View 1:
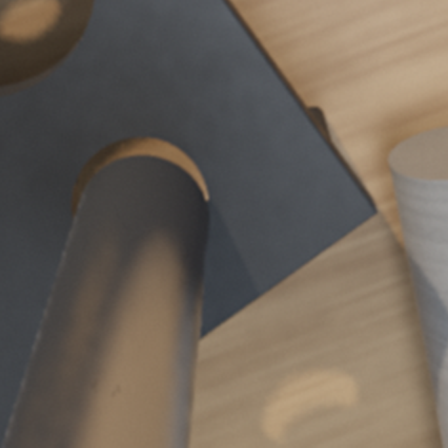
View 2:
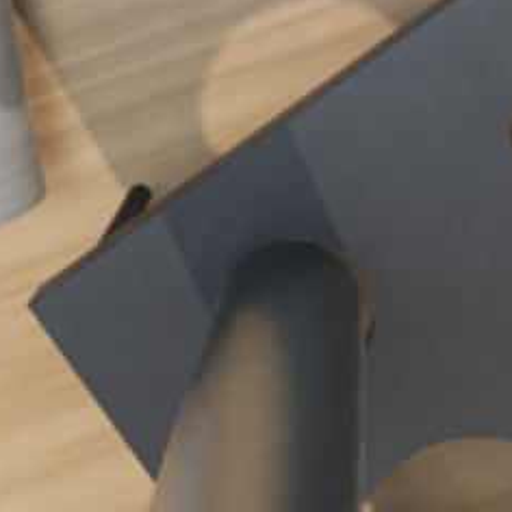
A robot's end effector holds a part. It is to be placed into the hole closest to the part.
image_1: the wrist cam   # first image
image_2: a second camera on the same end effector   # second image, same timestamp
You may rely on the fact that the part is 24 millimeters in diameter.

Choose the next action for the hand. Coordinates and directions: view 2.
Tilt the part's rear end 6° away from the camera, pivoting on its leading end. Move the part 1.2 mm right and 0.7 mm away from the camera. Then slide it straight in.
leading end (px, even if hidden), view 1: x=144, y=213
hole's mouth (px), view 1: x=139, y=205
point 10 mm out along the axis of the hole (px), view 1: x=135, y=228
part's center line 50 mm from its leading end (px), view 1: x=106, y=402
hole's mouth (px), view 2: x=297, y=316
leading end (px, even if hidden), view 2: x=290, y=314
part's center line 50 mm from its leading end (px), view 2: x=265, y=465
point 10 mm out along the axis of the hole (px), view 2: x=290, y=347
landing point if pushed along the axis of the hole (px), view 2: x=290, y=310
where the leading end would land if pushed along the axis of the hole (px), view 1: x=145, y=210
